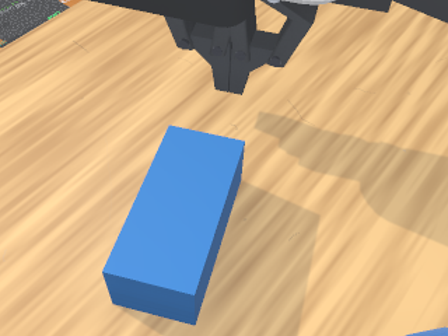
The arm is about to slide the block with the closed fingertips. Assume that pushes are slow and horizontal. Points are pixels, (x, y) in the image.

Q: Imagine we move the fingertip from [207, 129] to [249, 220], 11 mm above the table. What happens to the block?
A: It slides, and turns clockwise by about 30° (seen from above).
